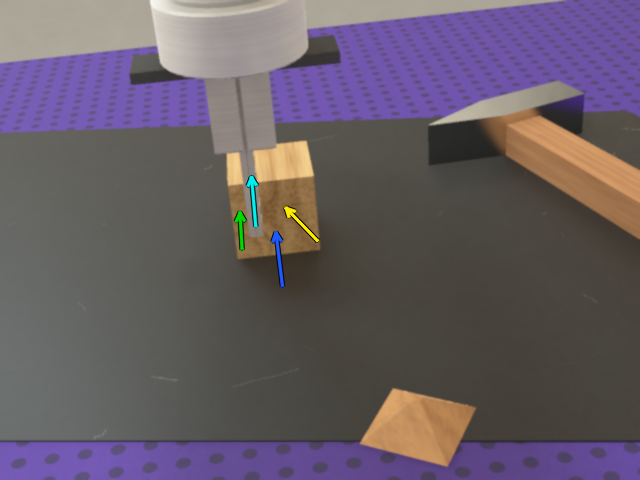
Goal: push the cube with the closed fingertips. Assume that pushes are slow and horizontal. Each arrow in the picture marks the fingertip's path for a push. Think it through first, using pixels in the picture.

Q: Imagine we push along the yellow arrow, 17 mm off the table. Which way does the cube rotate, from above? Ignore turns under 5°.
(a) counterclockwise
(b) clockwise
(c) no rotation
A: Center of mass: (272, 198)
Path: (317, 240) to (286, 208)
Looking along the push, its line passes 6 mm right of the center of mass.
Pushing on the right turns it counterclockwise.
Answer: a
